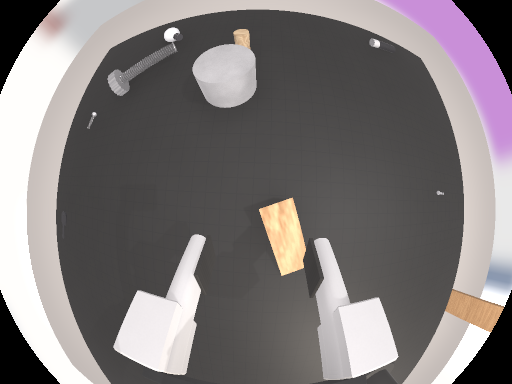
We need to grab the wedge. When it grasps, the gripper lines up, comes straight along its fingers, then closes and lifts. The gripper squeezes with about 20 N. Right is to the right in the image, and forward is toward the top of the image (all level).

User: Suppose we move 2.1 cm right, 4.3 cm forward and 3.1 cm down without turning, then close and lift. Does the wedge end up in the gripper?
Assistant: No.
